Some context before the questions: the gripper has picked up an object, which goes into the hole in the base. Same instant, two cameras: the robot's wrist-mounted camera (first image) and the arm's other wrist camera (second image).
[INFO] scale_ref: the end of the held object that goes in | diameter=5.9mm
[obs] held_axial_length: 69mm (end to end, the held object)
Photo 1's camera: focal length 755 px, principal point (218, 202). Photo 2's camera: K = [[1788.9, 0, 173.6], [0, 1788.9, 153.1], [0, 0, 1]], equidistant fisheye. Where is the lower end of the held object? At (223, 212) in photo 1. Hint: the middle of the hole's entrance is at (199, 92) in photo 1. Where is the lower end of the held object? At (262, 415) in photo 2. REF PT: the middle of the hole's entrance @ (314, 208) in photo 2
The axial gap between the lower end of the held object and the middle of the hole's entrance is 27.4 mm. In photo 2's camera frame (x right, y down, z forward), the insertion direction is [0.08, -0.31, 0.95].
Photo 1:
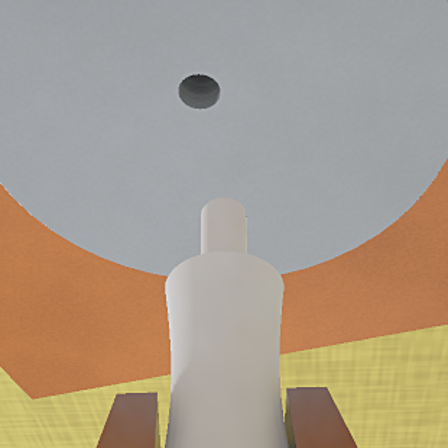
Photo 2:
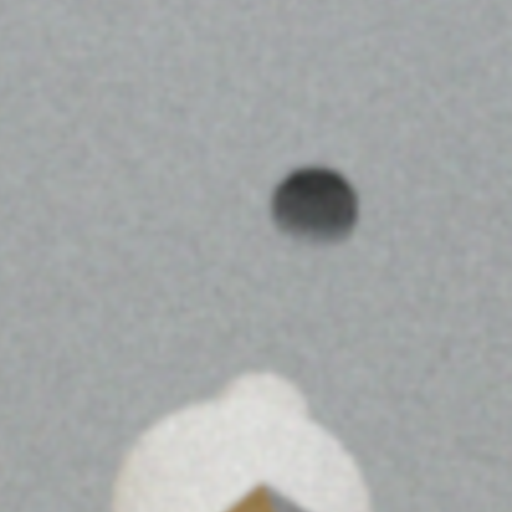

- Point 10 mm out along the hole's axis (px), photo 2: (313, 257)
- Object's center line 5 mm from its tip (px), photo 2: (254, 452)
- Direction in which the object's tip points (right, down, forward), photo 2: [0.14, -0.31, 0.94]
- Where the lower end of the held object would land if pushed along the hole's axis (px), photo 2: (275, 252)
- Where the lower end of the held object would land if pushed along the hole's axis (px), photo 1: (228, 90)
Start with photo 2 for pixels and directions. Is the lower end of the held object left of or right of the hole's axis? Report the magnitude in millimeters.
Left, 2.8 mm
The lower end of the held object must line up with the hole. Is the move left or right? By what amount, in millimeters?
Right, 2.8 mm
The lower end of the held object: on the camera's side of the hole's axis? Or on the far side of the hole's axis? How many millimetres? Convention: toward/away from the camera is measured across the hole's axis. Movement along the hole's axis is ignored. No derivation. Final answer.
Far side, 3.7 mm
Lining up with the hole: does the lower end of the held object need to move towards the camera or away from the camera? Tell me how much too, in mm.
Towards, 3.7 mm
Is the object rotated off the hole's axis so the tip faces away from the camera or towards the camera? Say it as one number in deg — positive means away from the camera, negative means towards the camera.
0
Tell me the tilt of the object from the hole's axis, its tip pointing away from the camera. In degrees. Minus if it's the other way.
0
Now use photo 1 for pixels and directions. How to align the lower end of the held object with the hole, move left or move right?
Left
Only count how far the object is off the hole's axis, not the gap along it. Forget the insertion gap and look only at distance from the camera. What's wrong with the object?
Too close to the camera.
